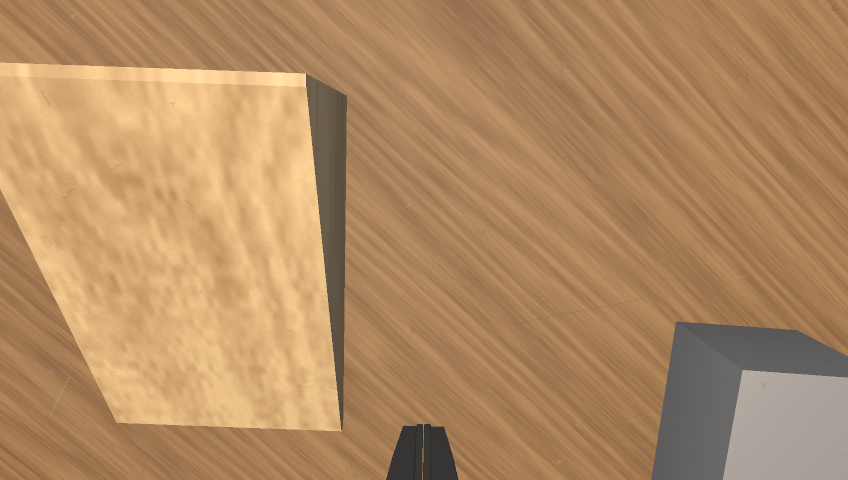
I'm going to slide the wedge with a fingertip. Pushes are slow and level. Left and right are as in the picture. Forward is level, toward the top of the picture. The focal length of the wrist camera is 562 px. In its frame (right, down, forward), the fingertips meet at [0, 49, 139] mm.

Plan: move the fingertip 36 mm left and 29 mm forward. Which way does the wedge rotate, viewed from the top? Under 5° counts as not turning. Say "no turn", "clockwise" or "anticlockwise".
clockwise

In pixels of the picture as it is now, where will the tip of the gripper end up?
[271, 327]

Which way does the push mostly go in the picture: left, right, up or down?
left
